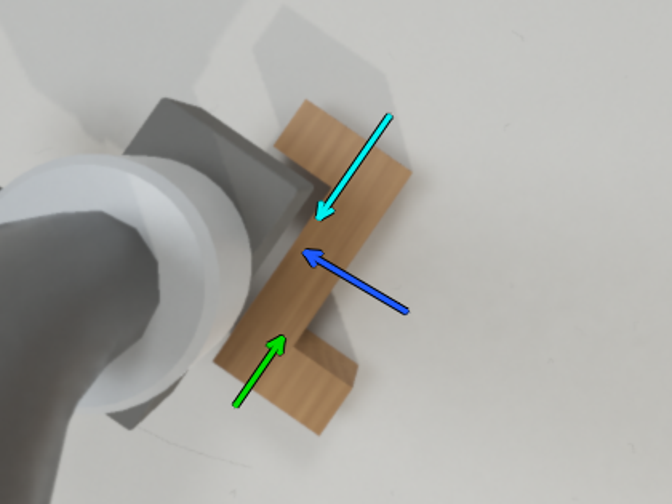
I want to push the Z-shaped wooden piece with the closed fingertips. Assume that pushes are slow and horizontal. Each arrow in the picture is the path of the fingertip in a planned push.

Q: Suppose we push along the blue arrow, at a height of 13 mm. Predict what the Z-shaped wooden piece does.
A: It slides along with almost no turn.
